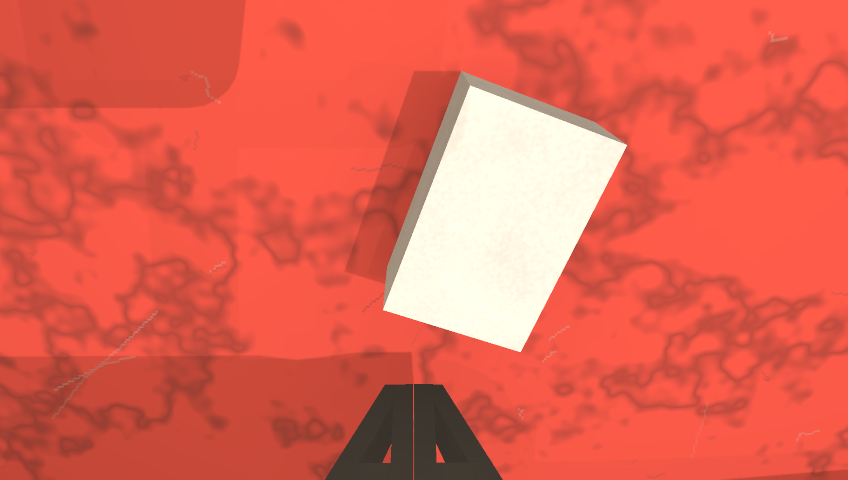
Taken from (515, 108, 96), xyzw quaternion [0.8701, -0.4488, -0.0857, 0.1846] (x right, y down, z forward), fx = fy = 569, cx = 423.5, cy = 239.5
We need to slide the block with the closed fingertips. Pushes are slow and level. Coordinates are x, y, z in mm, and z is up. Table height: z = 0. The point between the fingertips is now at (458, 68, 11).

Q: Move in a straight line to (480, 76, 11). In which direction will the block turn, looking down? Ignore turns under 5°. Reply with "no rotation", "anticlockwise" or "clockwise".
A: no rotation

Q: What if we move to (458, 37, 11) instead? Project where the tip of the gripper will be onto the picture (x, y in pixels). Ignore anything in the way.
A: (542, 473)
